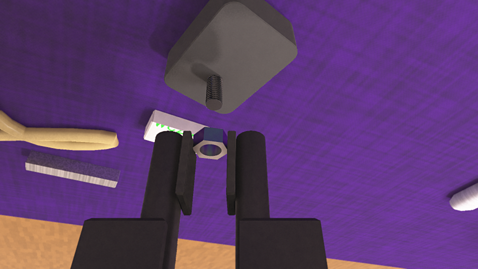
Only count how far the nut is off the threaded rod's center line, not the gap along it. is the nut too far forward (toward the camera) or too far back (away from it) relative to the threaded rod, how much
too far forward, 2.6 mm
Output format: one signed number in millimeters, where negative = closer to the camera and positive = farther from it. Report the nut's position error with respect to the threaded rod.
-2.6
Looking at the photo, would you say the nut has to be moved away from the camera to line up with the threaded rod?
Yes
